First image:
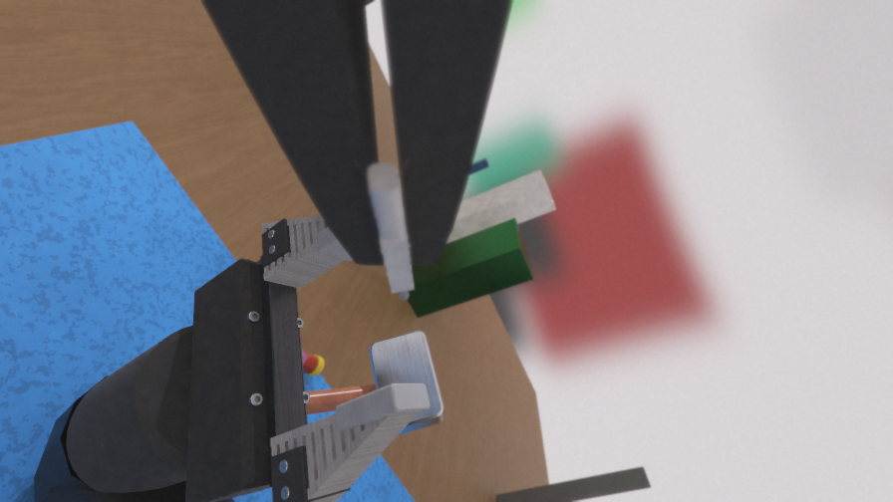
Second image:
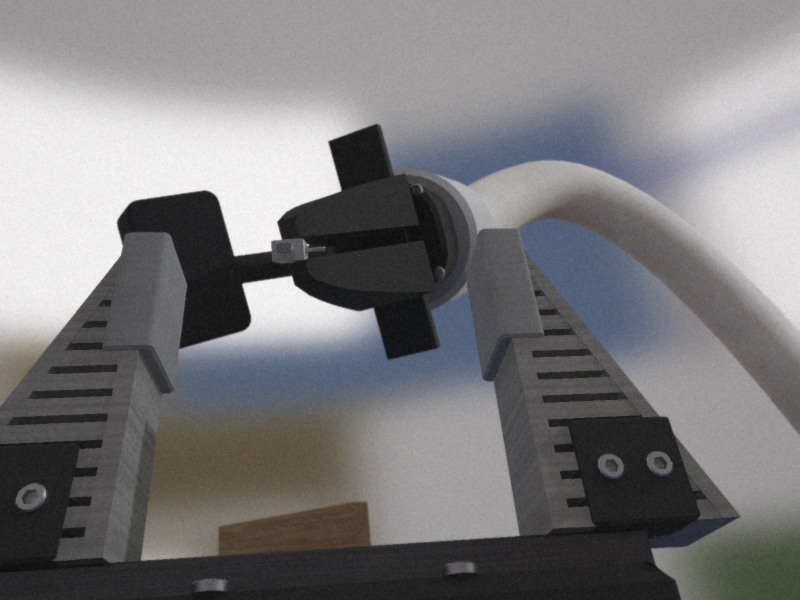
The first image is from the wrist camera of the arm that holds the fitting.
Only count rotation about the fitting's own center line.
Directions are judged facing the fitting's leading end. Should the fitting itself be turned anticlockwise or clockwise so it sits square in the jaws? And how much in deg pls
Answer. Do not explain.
anticlockwise, 11 degrees

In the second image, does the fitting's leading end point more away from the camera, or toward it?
toward
